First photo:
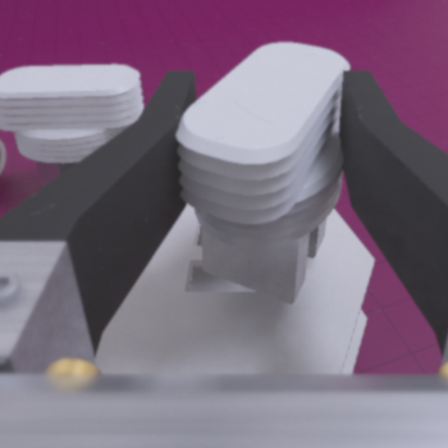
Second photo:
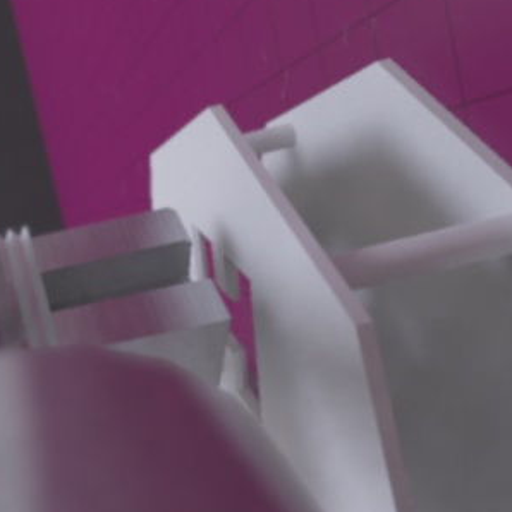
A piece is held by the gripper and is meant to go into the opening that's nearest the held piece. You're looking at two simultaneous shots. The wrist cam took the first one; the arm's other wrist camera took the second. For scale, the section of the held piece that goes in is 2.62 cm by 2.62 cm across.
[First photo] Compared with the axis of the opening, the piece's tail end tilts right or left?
Right

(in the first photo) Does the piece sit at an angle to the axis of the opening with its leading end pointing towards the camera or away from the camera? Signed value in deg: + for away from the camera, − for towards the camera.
+1

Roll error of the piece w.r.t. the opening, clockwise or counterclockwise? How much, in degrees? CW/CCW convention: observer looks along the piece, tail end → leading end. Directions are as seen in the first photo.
Clockwise, 23 deg

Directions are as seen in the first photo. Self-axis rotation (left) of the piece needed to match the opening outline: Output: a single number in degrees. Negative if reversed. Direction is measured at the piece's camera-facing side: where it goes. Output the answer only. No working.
-23

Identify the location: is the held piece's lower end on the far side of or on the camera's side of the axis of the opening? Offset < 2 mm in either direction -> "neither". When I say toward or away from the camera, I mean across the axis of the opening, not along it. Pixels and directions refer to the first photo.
Camera's side

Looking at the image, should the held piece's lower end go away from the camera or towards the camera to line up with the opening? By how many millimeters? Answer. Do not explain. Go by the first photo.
Away, 9 mm

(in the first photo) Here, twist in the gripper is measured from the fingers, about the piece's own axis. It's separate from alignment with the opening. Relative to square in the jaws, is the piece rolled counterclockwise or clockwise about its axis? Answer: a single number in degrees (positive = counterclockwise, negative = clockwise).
-23
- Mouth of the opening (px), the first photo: [240, 252]
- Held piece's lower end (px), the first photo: [266, 255]
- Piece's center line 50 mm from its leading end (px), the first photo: [273, 101]
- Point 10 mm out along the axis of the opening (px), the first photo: [239, 227]
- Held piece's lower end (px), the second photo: [196, 309]
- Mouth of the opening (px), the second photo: [224, 318]
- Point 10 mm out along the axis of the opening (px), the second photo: [171, 331]
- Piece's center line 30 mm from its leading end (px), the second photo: [26, 346]
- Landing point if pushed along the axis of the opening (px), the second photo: [238, 299]
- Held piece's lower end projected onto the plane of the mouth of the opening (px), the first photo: [266, 273]
